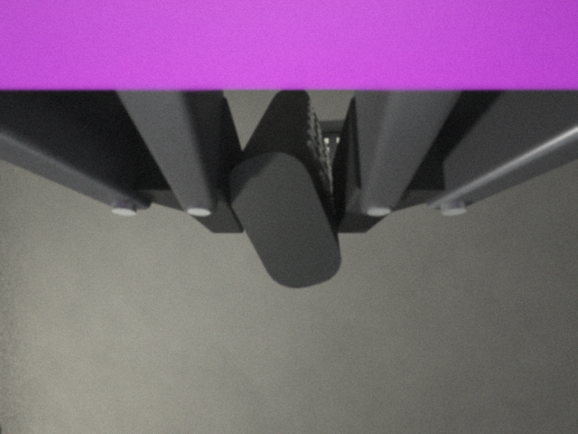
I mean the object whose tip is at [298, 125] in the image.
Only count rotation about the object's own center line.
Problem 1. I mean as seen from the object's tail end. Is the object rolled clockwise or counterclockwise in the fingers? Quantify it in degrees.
Counterclockwise, 22 degrees
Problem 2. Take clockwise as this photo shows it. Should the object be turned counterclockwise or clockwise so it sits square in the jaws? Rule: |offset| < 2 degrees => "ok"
Clockwise
